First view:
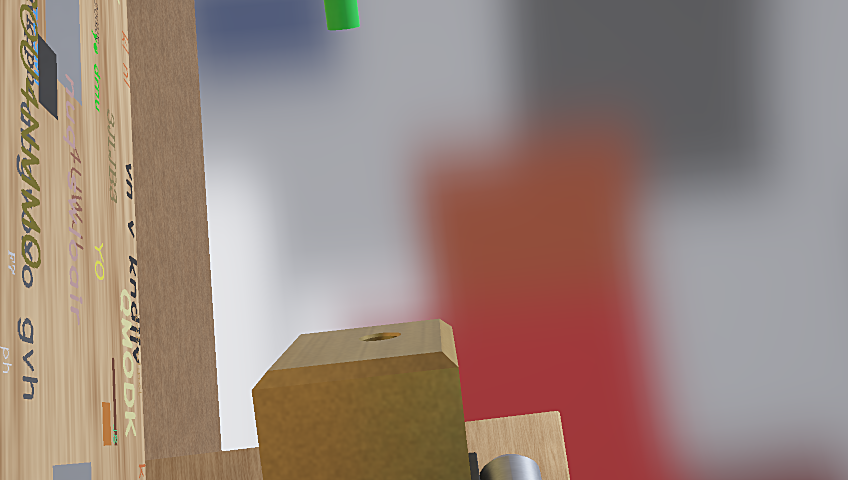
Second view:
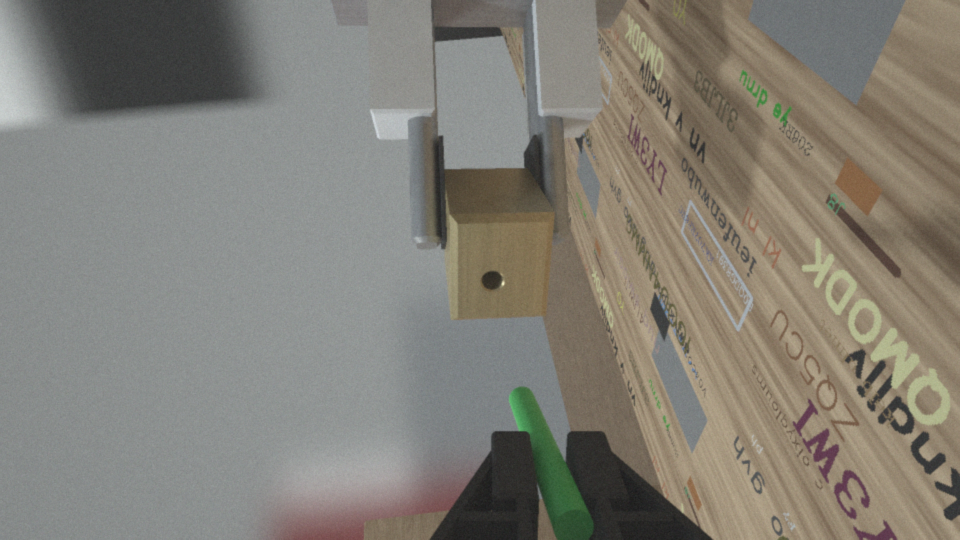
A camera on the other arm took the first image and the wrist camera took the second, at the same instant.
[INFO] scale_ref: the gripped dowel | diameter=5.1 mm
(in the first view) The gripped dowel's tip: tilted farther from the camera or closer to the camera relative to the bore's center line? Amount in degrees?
Farther, 18°

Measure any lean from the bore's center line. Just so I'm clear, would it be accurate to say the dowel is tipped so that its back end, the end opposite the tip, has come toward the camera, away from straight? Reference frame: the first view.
Yes

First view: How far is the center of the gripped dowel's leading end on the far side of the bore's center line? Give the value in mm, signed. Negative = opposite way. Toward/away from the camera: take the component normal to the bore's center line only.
0

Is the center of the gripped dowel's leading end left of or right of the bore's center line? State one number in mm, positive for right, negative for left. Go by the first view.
0
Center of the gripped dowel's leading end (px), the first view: [343, 27]
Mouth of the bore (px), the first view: [379, 336]
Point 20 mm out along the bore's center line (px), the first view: [364, 212]
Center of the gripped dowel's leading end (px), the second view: [521, 398]
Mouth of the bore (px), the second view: [492, 281]
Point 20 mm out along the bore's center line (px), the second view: [502, 319]
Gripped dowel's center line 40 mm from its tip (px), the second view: [570, 520]
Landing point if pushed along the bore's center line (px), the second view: [492, 282]
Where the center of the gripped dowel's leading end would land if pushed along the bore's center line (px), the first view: [380, 336]

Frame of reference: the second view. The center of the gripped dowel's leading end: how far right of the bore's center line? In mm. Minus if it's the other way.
0

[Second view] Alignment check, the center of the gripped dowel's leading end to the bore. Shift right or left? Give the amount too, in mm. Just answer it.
0 mm
